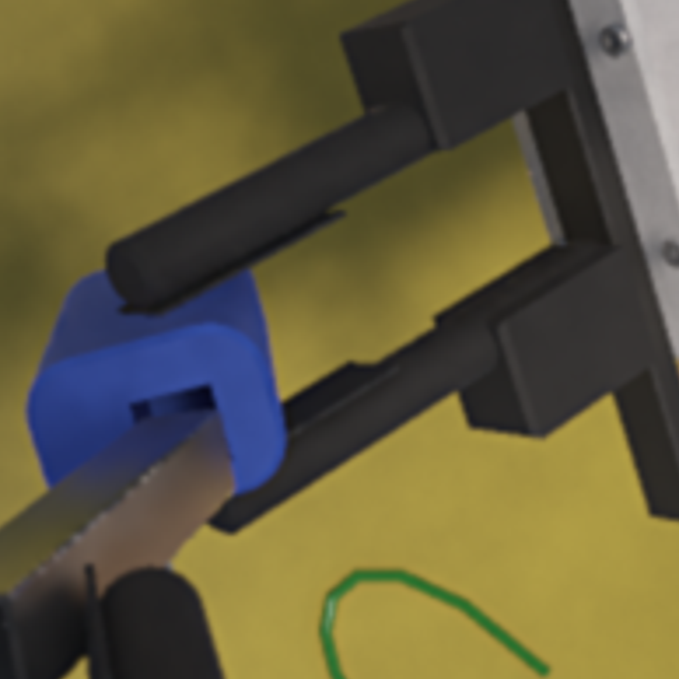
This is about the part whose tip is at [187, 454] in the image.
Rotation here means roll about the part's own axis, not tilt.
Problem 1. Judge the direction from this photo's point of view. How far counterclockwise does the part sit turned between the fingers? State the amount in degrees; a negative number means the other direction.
11
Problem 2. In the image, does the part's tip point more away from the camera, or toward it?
Away
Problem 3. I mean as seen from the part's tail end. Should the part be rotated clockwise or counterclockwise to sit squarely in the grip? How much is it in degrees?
11° clockwise
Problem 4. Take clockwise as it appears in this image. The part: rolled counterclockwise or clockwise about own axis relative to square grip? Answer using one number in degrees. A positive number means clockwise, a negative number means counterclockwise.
-11
